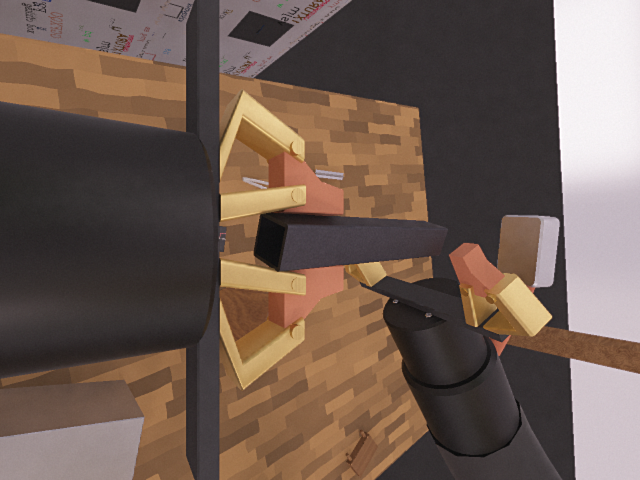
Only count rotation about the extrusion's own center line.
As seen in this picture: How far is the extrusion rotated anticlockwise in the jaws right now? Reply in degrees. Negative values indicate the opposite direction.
-18.6

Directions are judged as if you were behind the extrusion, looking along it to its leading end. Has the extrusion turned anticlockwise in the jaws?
no
